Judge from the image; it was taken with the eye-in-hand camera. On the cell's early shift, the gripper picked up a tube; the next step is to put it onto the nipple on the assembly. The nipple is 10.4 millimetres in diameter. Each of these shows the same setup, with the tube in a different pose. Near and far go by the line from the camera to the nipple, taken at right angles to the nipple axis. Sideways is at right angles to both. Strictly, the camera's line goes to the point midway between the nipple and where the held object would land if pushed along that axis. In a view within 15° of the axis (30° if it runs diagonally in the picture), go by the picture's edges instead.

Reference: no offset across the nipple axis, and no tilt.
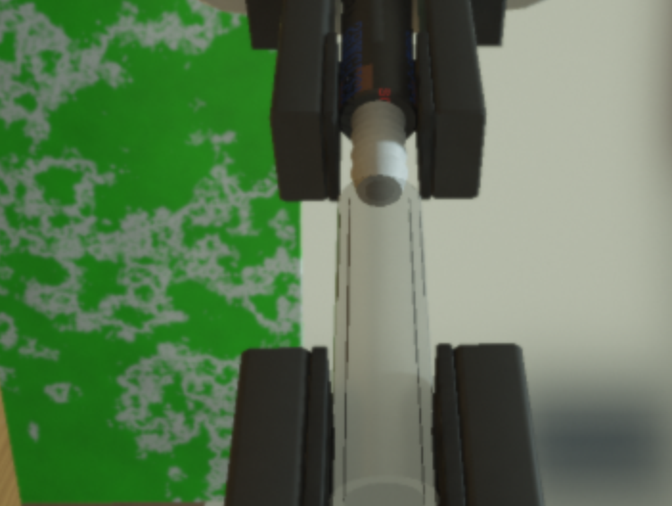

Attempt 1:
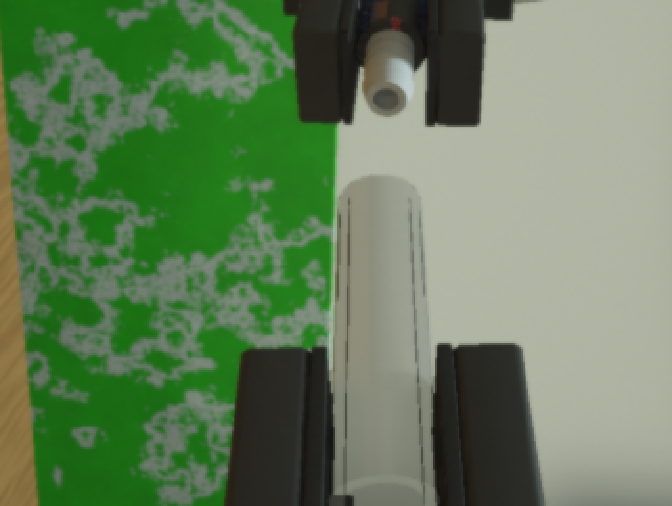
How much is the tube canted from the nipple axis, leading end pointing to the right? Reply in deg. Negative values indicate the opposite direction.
-4
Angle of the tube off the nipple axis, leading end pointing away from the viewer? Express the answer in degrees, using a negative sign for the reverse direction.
-6
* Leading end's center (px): [379, 203]
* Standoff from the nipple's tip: 28 mm

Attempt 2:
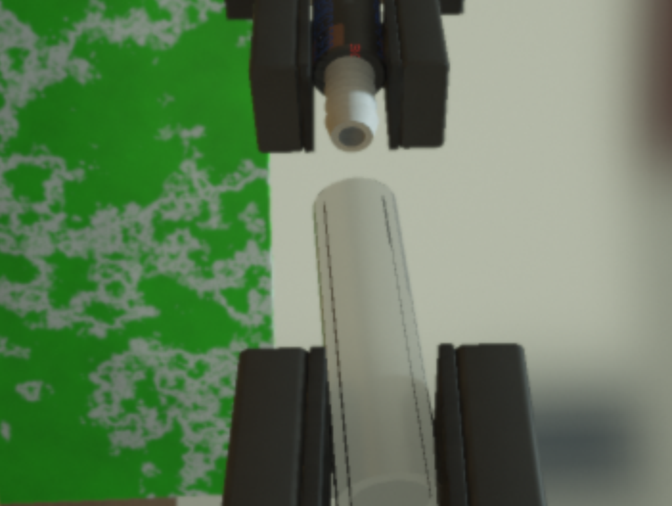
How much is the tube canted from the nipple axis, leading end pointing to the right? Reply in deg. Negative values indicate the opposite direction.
-3
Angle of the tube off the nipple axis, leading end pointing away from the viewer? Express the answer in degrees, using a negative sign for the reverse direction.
0
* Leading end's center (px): [354, 206]
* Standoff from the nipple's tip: 19 mm

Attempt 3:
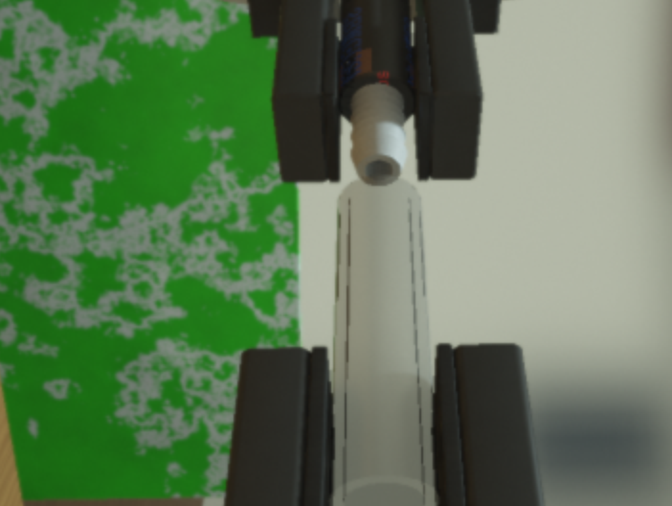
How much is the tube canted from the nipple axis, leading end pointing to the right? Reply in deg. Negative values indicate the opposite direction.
0
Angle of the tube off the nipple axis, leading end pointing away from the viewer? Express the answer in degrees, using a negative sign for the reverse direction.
0
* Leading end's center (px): [379, 203]
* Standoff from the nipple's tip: 8 mm

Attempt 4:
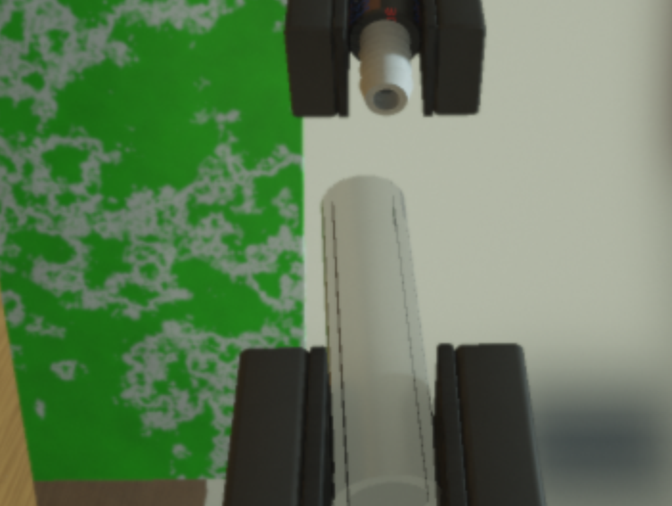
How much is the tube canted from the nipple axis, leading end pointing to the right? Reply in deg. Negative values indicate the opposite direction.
-4
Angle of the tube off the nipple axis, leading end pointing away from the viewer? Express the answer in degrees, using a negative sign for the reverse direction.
0
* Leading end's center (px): [362, 203]
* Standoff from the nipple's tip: 23 mm

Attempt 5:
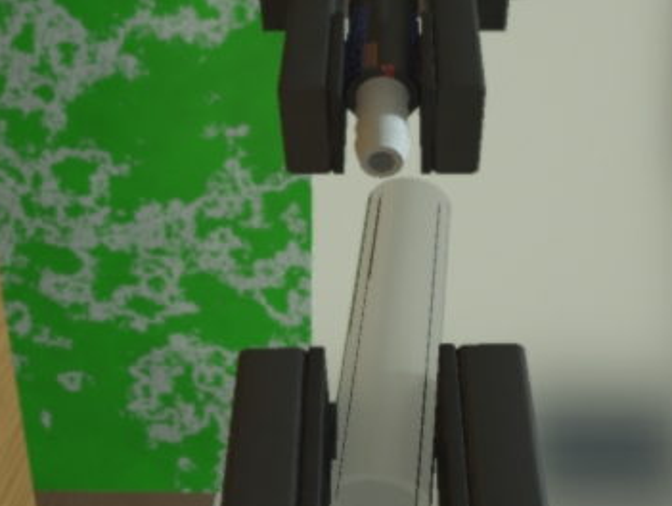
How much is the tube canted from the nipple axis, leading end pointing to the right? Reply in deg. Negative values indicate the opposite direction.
5
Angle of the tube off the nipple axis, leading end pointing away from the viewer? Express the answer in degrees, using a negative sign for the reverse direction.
1
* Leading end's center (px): [409, 206]
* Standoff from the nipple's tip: 11 mm

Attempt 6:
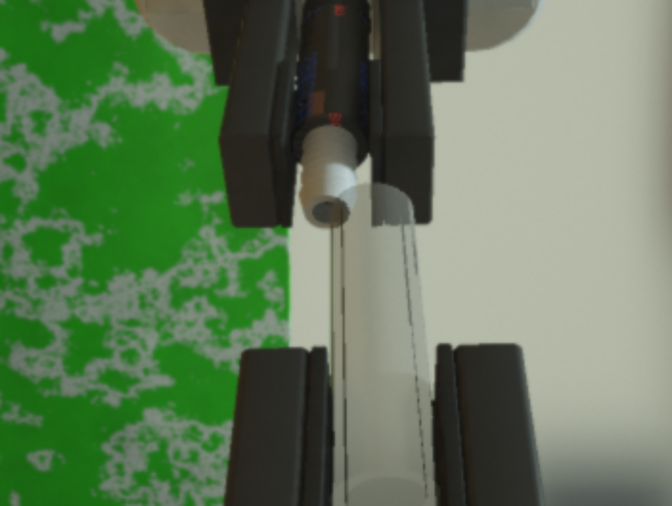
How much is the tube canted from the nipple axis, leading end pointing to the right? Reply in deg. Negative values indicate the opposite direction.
-2
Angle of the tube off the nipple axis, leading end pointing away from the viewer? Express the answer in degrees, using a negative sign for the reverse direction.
-1
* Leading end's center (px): [371, 212]
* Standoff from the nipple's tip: 0 mm

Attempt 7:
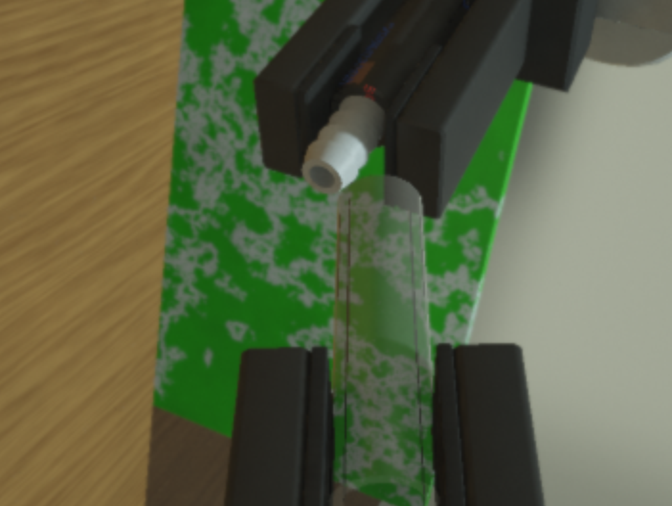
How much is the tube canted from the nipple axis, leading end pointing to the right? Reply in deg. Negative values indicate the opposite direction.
-23
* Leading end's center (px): [379, 203]
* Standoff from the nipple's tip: 3 mm
